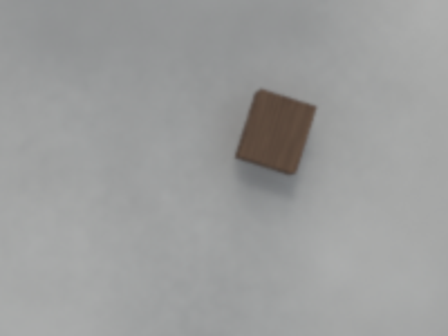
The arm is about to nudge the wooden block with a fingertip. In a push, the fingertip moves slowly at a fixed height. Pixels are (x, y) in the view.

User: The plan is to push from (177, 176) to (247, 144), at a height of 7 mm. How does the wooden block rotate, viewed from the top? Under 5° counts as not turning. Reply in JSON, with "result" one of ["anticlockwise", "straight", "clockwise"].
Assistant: {"result": "anticlockwise"}
